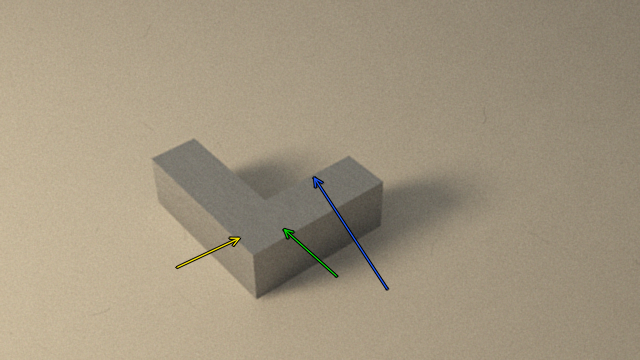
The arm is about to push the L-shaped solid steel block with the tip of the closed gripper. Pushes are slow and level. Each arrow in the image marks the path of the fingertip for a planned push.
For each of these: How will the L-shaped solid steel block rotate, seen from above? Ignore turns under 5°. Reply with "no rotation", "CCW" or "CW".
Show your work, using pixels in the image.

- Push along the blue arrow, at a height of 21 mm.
Center of mass: [261, 214]
Path: [387, 288] to [314, 178]
Looking along the push, its line passes 30 mm right of the center of mass.
Pushing on the right turns it counterclockwise.
Answer: CCW
